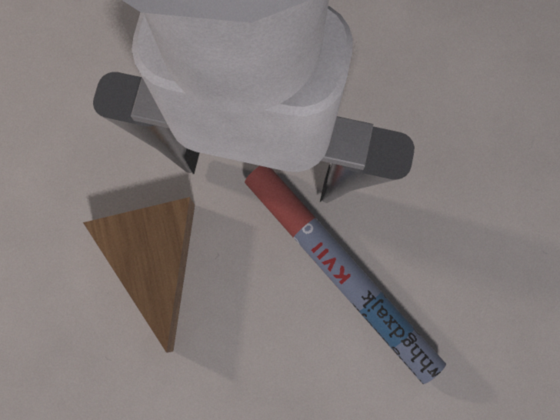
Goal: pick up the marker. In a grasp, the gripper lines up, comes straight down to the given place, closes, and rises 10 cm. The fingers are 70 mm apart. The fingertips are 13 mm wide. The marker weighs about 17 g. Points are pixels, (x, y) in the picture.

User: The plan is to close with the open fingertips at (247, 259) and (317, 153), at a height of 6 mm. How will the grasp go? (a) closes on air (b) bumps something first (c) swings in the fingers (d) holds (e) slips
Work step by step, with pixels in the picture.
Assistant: Way in: clear.
The fingers overlap it by 10 mm from their tips.
Width at the pads: 20 mm
Once gripped, the pads press on it head-on.
Weight: about 17 g
Center of mass: (341, 269), 47 mm horizontally from the middle of where it's gripped
The pads can hold that.
Answer: d
